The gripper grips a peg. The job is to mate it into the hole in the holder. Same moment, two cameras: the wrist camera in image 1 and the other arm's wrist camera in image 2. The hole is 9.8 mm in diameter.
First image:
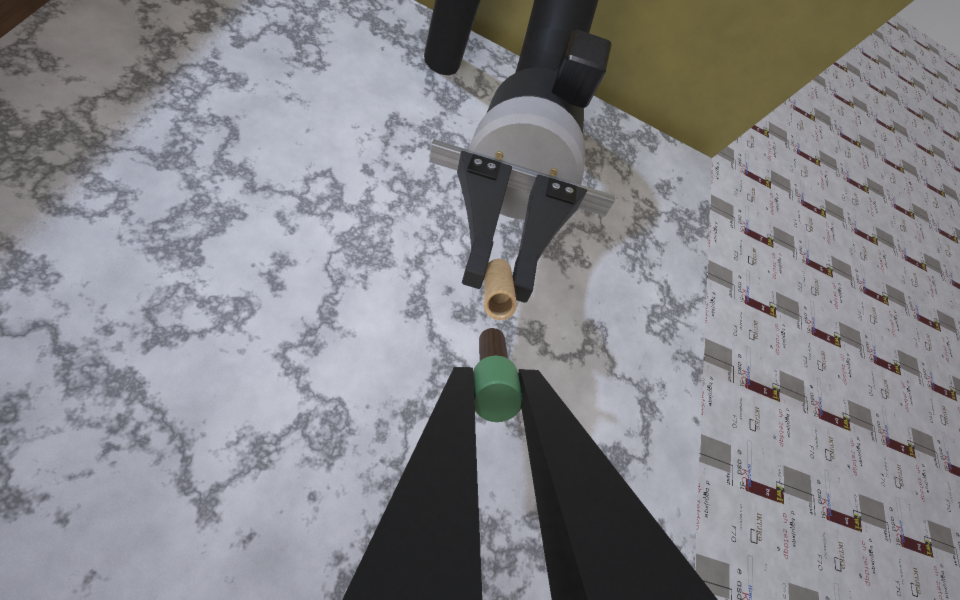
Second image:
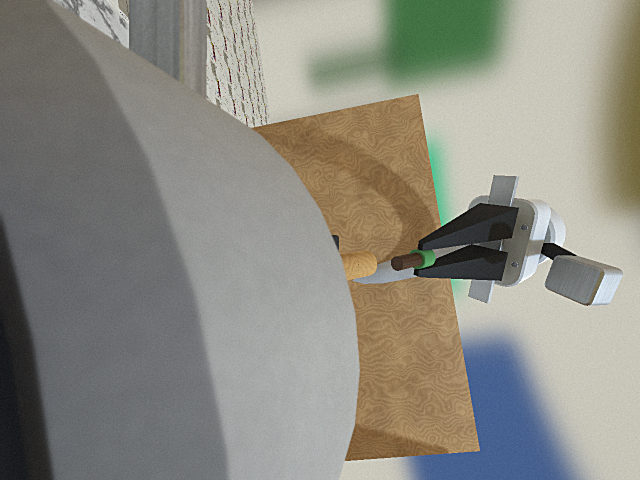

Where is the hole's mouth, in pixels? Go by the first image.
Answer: (500, 305)
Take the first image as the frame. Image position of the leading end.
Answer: (492, 339)
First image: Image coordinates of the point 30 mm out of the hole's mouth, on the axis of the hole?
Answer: (502, 342)
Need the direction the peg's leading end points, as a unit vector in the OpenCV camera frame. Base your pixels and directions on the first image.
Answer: [-0.02, -0.38, 0.93]
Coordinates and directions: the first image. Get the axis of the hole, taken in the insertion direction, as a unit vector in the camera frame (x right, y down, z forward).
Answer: [0.02, -0.39, 0.92]
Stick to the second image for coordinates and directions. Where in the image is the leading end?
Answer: (396, 263)
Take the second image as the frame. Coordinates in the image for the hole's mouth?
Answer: (367, 263)
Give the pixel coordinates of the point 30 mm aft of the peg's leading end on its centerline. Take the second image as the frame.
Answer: (423, 257)
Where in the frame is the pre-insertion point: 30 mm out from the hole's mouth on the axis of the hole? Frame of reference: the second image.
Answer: (399, 257)
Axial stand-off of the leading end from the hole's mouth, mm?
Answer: 29 mm
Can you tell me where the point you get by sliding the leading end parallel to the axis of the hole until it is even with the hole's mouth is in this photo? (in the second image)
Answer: (366, 269)
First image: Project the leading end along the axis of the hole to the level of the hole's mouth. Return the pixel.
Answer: (491, 304)
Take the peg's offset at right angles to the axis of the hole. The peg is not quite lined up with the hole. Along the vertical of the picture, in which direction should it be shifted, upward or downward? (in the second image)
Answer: Upward
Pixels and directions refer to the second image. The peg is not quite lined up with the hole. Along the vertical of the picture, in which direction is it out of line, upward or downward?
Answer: Downward
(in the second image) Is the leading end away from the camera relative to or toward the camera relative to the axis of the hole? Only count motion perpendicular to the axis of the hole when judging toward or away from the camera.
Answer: away
